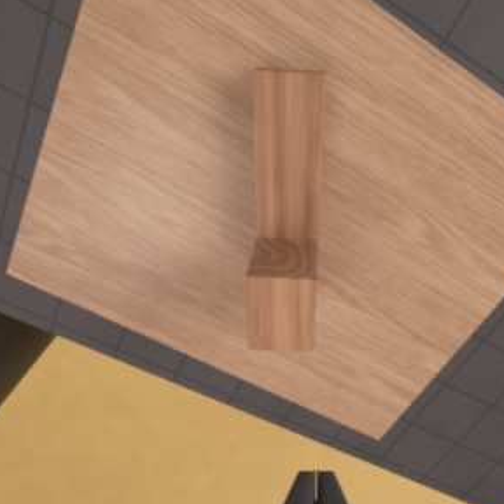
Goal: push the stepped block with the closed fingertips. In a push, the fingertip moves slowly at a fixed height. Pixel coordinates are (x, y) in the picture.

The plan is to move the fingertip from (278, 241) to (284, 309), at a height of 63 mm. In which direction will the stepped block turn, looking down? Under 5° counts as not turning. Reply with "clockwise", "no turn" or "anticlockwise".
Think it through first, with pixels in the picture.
In the picture, it goes mostly down.
The center of mass is at (286, 248). Projected to the push's height, it's at (282, 276).
The push's line passes through the center of mass.
Pushing down, through the center of mass, slides it with almost no turn.
Answer: no turn
